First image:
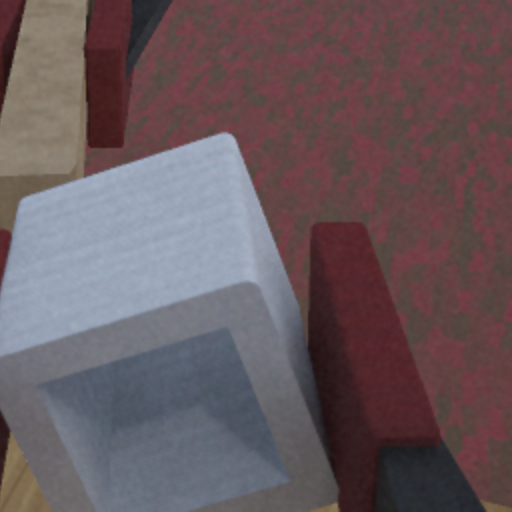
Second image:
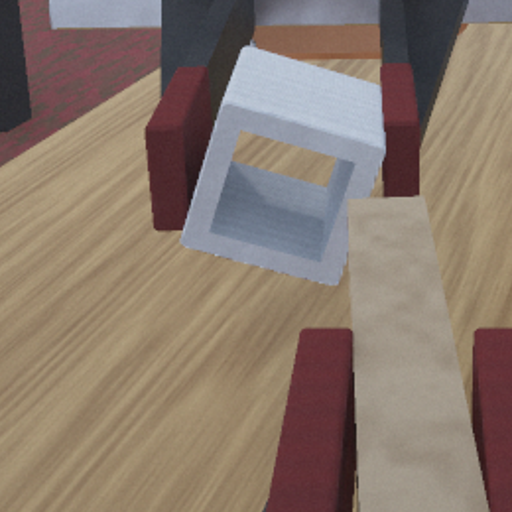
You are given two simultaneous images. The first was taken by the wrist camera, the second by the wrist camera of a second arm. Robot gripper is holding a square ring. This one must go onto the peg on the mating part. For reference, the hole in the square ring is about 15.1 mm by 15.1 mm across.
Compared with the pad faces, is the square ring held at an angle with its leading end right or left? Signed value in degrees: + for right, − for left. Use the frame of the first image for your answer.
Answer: 0
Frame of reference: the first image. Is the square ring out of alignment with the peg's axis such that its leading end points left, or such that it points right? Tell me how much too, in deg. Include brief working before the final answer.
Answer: Leading end at (161, 256)
20 mm back along its center line: (164, 417)
If it were straight, that would be at (173, 420)
The difference has a component of 9.0 px left
At about 12.95 px/mm, that's 9.0 / 12.95 = 0.7 mm
Its back end leans asin(0.7 / 20) = 2° that way, so its leading end points right
Answer: right, 2 deg
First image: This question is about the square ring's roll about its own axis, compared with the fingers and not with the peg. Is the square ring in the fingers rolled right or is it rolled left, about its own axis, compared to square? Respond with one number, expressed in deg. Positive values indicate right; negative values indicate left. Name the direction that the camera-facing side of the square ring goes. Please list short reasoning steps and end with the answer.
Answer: Across its leading end, its midline runs from (57, 289) to (267, 223)
Square in the fingers, that would run from (49, 259) to (273, 254)
So it's rolled about 19° left
Answer: -19
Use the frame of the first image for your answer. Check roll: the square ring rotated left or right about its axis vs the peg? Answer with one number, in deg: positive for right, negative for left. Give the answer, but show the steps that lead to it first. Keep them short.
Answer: Across its leading end, its midline runs from (57, 289) to (267, 223)
Matched to the peg, that would run from (49, 259) to (273, 254)
So it's rolled about 19° left
Answer: -19
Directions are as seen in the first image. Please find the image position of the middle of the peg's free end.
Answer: (35, 206)
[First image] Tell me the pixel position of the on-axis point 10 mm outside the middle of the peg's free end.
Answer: (27, 267)
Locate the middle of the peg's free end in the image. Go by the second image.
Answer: (385, 228)
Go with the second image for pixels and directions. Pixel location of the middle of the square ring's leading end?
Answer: (281, 197)
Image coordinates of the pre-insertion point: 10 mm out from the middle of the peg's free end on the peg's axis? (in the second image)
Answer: (381, 191)
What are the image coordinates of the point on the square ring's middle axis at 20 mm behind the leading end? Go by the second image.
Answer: (292, 134)
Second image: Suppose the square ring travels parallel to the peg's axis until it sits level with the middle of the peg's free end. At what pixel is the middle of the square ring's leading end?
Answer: (278, 233)
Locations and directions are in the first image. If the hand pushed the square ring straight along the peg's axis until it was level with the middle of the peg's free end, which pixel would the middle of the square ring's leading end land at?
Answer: (157, 201)
